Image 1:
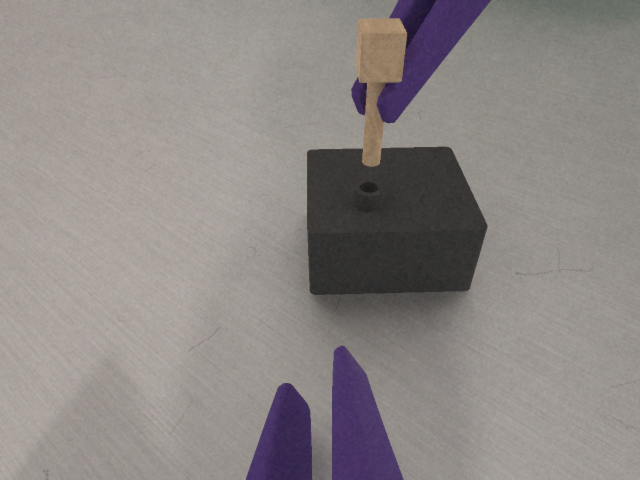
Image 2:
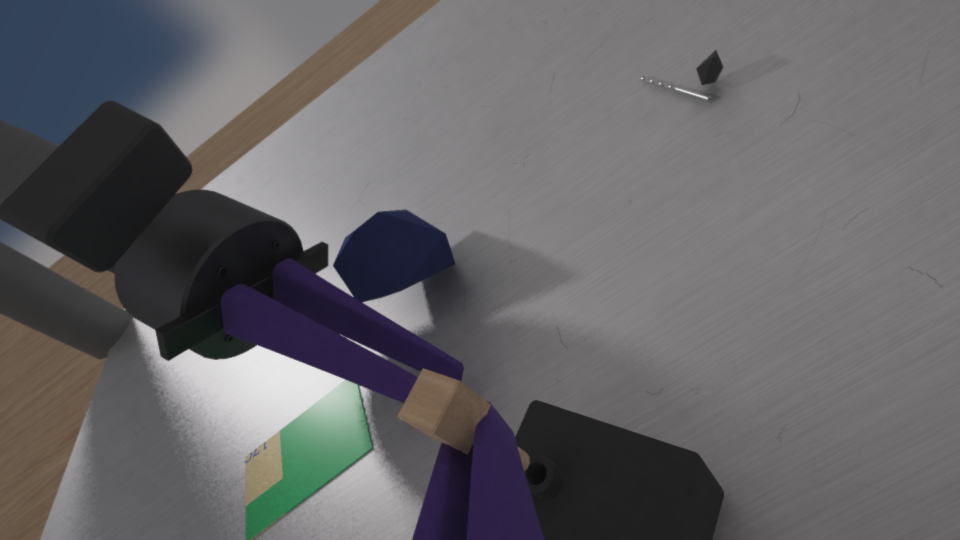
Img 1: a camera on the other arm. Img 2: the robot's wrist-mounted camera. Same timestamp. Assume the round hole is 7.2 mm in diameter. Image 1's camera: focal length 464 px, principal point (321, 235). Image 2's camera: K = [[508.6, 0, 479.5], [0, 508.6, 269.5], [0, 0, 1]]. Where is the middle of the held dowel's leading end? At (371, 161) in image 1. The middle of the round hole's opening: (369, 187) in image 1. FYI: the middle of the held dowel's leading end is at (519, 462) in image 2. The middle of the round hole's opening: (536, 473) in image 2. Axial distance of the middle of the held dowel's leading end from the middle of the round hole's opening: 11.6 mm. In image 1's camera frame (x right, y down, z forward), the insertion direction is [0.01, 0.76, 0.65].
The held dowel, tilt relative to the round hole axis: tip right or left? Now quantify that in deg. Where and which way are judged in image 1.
left, 0.5°
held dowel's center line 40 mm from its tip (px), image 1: (379, 53)
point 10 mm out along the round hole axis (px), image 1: (370, 165)
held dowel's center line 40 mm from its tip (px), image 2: (446, 411)
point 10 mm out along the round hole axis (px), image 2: (522, 463)
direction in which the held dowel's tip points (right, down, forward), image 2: [0.51, 0.56, 0.65]
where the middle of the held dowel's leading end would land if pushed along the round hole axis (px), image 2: (536, 473)
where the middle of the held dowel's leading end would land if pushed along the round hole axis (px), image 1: (369, 187)
